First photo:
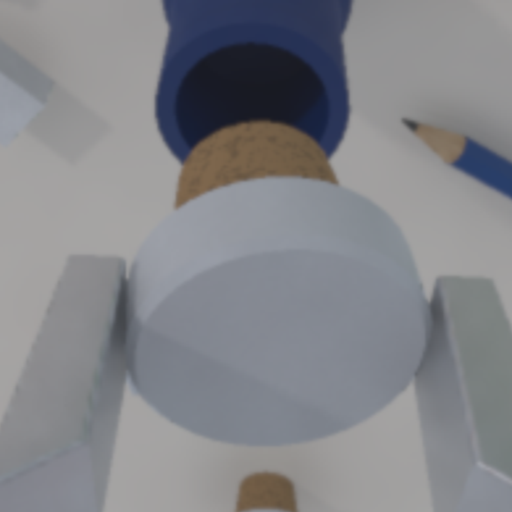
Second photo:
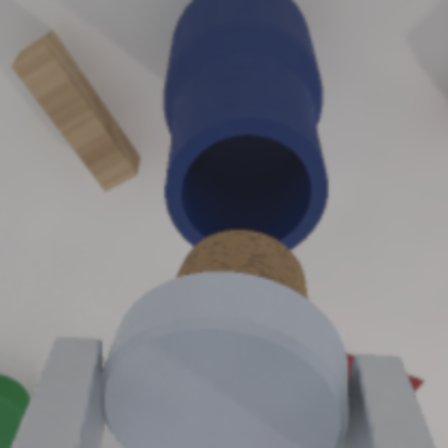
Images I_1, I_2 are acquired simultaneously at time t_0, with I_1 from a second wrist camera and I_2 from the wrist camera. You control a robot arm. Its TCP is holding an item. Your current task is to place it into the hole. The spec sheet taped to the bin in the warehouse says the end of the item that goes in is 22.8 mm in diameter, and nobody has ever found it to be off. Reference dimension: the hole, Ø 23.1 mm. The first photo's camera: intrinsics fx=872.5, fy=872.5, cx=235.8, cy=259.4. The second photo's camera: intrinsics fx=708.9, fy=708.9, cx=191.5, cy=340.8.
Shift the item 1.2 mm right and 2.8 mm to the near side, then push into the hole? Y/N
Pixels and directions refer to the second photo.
No. Tilt the item's tail end 6 degrees right, pivoting on its leading end. Then make that move, and push it straight in.
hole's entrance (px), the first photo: [251, 113]
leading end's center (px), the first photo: [255, 188]
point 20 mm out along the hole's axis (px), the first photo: [248, 194]
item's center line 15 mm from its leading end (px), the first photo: [267, 267]
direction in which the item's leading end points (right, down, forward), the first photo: [-0.07, -0.67, 0.74]
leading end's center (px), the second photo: [241, 284]
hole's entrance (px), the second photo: [246, 195]
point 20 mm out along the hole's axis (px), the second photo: [248, 260]
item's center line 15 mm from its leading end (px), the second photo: [231, 347]
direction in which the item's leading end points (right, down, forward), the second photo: [0.15, -0.65, 0.75]
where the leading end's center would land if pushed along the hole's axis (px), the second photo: [240, 209]
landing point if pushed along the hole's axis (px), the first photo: [258, 96]
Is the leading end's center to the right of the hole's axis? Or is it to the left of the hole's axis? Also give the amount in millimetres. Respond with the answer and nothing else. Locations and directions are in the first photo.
0.9 mm right
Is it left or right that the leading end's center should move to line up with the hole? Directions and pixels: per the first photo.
left
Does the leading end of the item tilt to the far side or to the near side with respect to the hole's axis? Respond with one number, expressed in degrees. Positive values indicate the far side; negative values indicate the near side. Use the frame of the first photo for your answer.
0
